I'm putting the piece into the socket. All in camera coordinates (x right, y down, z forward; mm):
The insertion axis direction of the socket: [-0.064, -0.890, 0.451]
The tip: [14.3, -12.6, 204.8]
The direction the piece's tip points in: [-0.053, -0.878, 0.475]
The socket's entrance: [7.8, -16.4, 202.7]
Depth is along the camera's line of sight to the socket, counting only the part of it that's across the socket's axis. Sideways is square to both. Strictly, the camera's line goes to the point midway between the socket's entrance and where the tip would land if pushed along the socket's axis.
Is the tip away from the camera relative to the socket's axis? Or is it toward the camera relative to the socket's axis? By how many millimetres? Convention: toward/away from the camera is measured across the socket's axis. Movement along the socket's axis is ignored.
away, 4.2 mm
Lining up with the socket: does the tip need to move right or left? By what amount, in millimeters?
left, 6.0 mm
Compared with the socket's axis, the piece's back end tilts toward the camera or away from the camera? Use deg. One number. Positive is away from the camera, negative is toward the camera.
-2
